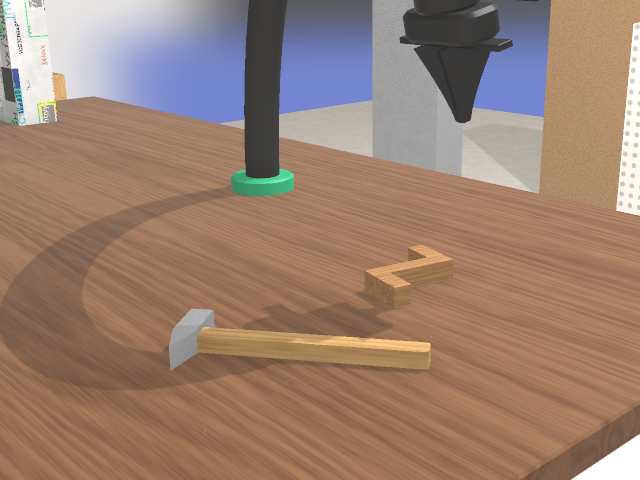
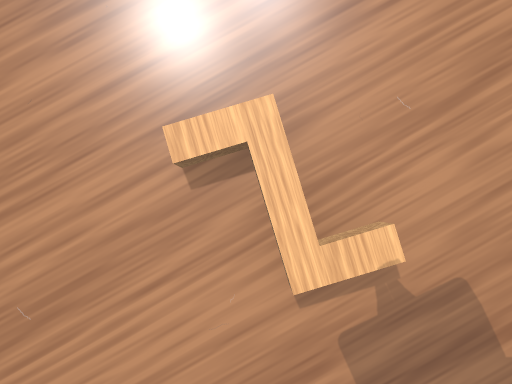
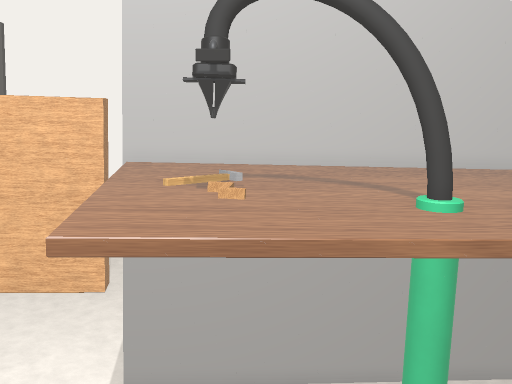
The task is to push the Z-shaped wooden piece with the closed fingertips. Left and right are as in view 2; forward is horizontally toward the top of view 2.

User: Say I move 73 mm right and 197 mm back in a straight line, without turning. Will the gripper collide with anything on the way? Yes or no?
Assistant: No
